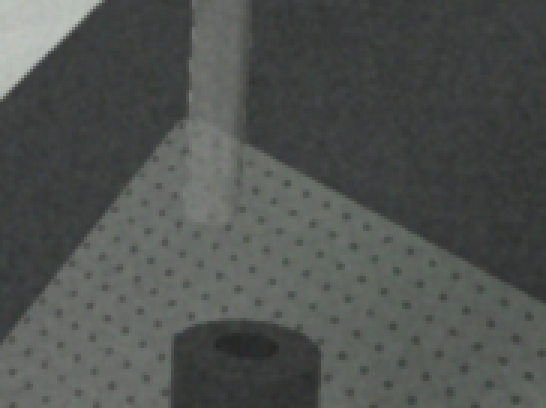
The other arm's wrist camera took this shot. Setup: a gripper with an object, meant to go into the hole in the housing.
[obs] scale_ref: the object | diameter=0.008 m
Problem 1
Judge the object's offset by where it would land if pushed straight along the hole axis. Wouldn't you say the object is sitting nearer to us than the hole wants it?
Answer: Yes
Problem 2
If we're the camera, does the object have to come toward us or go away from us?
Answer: away from us
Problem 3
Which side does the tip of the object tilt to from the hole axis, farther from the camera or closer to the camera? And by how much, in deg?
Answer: Farther, 6°
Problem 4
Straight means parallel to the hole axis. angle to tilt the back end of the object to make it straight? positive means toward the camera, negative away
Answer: -6°
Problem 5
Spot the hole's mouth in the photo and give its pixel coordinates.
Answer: (246, 345)
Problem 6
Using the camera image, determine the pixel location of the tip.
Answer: (211, 213)
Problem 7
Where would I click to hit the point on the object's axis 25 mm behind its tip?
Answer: (221, 40)
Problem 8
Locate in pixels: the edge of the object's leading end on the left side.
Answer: (184, 211)
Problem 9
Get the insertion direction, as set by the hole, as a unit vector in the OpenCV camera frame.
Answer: [-0.05, 0.99, 0.11]
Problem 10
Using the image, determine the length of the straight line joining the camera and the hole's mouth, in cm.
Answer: 14.4 cm
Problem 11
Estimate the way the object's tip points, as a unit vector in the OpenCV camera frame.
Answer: [-0.05, 0.98, 0.21]
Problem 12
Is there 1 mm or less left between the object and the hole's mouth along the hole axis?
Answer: No
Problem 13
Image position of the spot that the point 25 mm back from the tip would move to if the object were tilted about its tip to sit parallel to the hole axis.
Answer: (220, 38)
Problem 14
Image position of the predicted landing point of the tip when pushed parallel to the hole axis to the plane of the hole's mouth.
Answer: (204, 350)
